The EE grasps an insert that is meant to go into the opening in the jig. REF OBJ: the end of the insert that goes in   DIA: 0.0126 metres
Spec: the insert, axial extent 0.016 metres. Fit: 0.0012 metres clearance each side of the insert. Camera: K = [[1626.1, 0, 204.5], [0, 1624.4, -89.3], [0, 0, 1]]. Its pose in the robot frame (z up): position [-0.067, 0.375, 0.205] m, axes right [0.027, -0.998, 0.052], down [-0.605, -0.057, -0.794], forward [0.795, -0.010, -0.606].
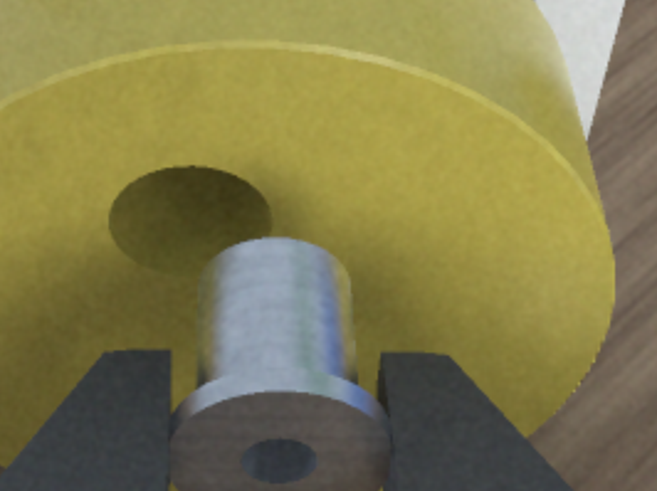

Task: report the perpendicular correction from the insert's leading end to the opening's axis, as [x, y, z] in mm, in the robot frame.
[-0.1, 6.7, -7.5]
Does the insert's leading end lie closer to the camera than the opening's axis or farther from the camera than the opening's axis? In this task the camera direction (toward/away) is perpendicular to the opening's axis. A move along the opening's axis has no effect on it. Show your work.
Leading end at [274, 289], opening at [190, 223]
Gap along the axis ≈ 13.5 mm
Pushed straight in, it lands at [269, 168]
Its miss has a component of 54.1 px closer to the camera
Scale that way ≈ 7.67 px/mm
Offset = 54.1 / 7.67 = 7.1 mm
Answer: closer
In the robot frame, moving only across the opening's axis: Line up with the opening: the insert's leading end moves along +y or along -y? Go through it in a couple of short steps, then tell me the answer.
Move right ≈ -7.2 mm, along [0.02, -1.00, 0.07]
Move farther from the camera ≈ 7.1 mm, along [0.00, -0.07, -1.00]
y: -7.2 × -1.0 + 7.1 × -0.07 = 6.7 mm
Answer: +y
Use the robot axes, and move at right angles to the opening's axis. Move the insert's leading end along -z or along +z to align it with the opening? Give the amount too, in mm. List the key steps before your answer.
Move right ≈ -7.2 mm, along [0.02, -1.00, 0.07]
Move farther from the camera ≈ 7.1 mm, along [0.00, -0.07, -1.00]
z: -7.2 × 0.07 + 7.1 × -1.0 = -7.6 mm
Answer: -z, 7.6 mm
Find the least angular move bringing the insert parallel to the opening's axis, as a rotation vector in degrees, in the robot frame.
[0, 0, 0]
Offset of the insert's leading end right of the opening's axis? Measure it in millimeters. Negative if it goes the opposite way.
7.2
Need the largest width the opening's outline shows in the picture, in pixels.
163 px
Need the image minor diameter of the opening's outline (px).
111 px
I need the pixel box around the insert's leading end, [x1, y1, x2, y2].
[198, 238, 350, 337]
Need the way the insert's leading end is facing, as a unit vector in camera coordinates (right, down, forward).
[0.01, -0.61, 0.80]
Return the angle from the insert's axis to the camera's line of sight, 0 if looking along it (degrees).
50 degrees
